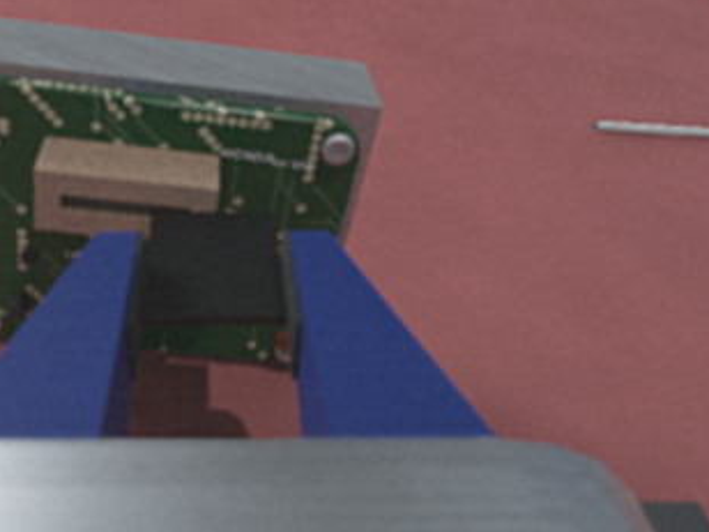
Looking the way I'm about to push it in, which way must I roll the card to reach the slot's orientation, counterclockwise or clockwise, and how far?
Clockwise, 7°.
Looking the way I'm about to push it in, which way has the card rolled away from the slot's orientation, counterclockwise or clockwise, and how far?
Counterclockwise, 7°.
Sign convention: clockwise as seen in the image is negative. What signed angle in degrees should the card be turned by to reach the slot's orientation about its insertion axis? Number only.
-7
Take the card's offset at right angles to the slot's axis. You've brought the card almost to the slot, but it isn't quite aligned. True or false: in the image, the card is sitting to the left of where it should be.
False
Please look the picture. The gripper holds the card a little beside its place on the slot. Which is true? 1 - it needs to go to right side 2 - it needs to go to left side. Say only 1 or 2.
2
